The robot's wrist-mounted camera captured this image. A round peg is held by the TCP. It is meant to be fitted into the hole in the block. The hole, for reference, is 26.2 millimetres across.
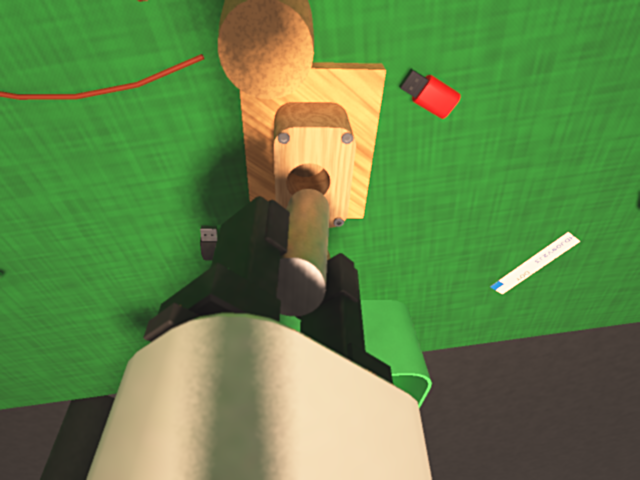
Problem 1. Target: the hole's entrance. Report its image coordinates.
(308, 182)

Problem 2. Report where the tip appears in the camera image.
(308, 209)

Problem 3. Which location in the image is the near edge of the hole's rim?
(306, 163)

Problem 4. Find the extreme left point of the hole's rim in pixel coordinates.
(286, 185)

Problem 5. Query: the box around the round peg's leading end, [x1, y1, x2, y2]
[287, 188, 329, 229]

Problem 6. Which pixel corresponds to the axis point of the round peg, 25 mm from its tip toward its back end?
(305, 225)

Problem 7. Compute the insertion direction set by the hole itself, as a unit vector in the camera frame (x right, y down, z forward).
[-0.08, -0.68, 0.73]

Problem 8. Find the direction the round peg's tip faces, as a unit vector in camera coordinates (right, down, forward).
[0.05, -0.40, 0.92]

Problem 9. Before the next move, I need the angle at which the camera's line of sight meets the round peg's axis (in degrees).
18.4°

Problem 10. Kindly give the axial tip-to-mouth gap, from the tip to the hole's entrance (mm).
23.9 mm

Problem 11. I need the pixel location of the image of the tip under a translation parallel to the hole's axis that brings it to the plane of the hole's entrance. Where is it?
(306, 184)

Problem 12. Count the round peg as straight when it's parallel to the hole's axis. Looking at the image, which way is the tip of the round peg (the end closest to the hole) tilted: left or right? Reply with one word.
right

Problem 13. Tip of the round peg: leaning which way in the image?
Right

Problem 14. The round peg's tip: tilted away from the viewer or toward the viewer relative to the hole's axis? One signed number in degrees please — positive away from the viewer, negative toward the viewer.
19.8

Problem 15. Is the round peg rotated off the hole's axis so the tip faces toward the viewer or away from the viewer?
away

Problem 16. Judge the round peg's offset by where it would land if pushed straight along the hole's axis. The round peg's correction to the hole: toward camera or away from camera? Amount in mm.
Toward camera, 1.2 mm.

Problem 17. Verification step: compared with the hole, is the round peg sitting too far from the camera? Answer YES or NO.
YES

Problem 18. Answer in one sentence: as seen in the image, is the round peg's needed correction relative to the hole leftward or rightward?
Its needed correction is rightward.

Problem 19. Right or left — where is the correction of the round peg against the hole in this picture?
Right
